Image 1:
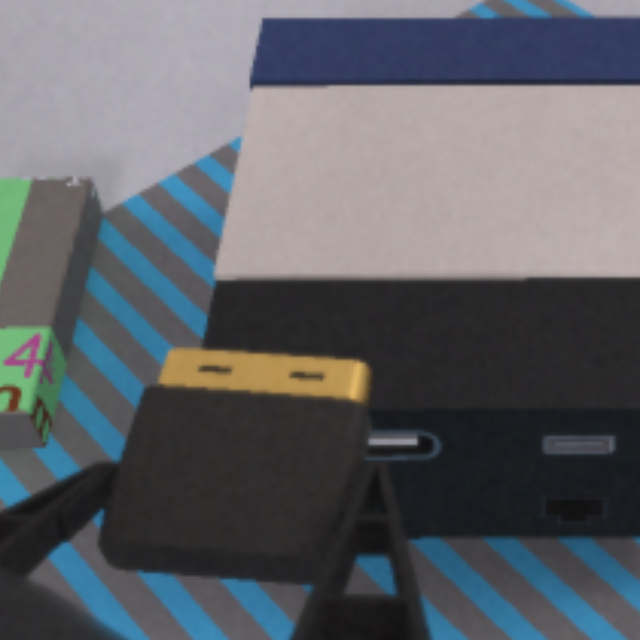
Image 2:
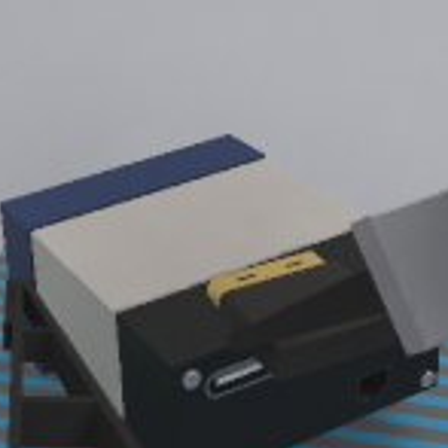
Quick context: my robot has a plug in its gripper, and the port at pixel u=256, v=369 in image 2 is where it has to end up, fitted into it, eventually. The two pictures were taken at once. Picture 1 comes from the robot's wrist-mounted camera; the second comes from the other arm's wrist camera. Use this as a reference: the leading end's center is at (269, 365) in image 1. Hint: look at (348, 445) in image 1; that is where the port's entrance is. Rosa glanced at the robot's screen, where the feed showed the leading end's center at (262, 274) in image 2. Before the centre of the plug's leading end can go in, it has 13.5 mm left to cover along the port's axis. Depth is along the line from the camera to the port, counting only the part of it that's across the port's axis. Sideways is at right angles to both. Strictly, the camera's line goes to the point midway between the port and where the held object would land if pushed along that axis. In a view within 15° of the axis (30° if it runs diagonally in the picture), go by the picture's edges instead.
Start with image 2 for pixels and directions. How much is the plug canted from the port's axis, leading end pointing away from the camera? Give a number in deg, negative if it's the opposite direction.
1

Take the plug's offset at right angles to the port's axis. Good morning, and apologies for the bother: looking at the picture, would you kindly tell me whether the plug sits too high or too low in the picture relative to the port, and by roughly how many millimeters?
Too high, by 21.8 mm

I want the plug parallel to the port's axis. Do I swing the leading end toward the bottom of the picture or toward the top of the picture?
Down

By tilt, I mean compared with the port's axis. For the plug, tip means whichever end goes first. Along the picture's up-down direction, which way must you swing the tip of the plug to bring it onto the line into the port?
Downward

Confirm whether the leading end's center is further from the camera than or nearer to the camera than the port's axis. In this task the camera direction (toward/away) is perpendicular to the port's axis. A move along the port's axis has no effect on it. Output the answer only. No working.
Nearer

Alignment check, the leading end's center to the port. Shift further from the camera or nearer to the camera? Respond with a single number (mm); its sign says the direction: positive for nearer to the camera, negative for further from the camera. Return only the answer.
-36.7
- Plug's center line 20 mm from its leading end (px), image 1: (241, 473)
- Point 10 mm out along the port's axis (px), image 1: (344, 489)
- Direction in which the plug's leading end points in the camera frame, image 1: [0.09, -0.78, 0.62]
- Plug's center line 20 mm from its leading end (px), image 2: (303, 314)
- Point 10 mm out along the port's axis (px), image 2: (277, 386)
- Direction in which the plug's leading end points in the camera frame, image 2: [-0.33, -0.39, 0.86]
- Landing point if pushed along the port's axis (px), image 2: (232, 253)
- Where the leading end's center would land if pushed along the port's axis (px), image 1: (279, 302)
